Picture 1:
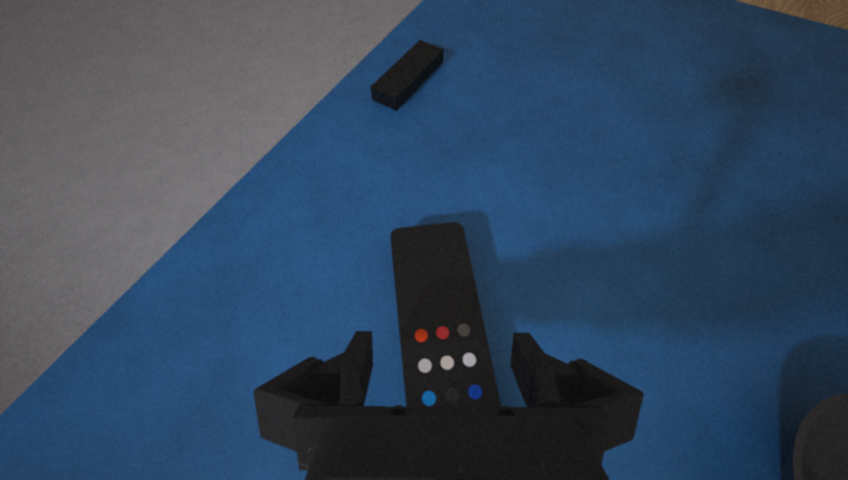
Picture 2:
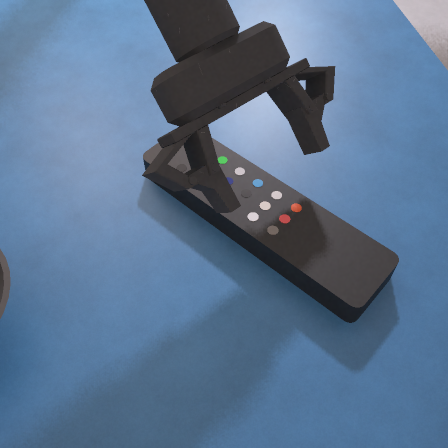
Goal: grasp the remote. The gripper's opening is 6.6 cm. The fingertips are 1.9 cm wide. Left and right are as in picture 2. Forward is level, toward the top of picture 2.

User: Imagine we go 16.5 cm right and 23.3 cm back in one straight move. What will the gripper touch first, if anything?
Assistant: Nothing
